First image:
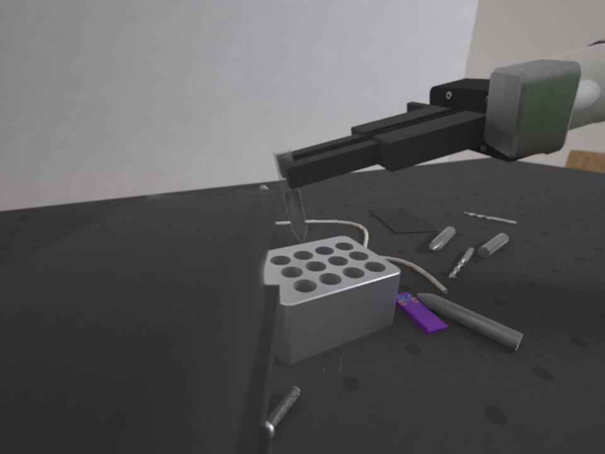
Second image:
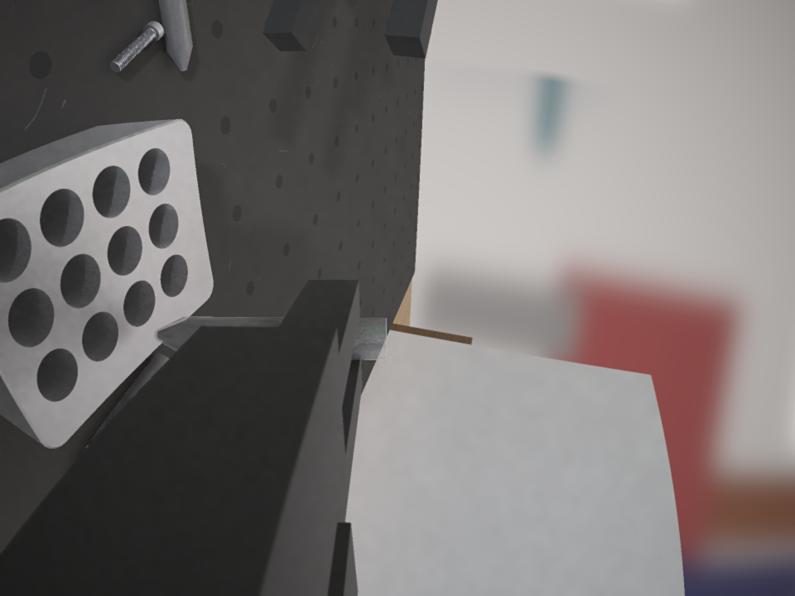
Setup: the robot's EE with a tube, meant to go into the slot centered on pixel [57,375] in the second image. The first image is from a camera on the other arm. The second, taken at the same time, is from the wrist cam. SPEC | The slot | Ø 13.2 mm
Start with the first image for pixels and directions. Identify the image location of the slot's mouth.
(344, 246)
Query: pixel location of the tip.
(302, 241)
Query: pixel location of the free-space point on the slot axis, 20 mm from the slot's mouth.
(346, 219)
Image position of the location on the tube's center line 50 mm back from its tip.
(286, 172)
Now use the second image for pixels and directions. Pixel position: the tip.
(156, 335)
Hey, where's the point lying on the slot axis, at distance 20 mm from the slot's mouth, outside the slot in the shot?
(109, 400)
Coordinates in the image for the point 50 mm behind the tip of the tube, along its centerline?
(331, 338)
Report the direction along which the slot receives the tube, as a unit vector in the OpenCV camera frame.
[-0.97, -0.17, 0.20]
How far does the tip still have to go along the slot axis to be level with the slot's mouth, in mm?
7 mm
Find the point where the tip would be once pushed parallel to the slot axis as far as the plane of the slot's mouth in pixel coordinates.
(140, 330)
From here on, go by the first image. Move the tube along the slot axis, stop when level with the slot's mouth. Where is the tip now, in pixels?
(302, 250)
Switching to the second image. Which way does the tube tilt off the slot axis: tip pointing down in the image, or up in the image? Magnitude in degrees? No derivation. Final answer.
Down, 13 degrees
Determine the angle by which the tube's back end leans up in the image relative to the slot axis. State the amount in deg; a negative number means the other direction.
13
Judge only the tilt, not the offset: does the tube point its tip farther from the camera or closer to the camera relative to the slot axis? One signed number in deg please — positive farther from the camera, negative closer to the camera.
-8
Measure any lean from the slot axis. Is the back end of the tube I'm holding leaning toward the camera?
No.
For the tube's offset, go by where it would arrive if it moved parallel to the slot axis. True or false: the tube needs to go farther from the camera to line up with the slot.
False
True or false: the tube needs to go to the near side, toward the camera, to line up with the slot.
True
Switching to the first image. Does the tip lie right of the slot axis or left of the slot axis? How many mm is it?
Left, 29 mm
